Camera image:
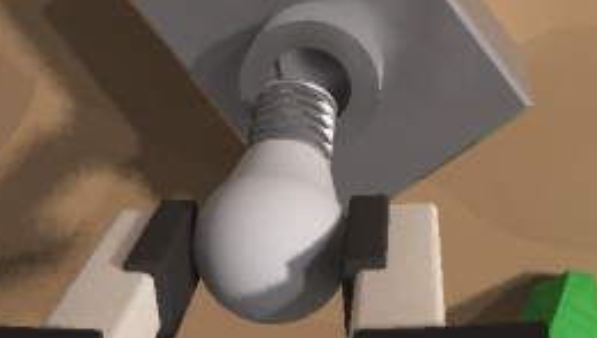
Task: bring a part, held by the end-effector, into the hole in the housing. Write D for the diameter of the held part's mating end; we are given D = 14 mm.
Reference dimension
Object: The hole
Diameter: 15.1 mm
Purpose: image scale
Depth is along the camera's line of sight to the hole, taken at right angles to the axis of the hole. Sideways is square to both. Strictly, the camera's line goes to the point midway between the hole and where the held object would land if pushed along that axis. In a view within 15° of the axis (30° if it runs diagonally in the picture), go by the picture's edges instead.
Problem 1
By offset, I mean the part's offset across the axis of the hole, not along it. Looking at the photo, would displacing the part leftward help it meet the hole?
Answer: No

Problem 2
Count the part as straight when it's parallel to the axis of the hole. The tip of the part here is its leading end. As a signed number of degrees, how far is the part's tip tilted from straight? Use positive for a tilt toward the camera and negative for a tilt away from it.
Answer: +24.8°
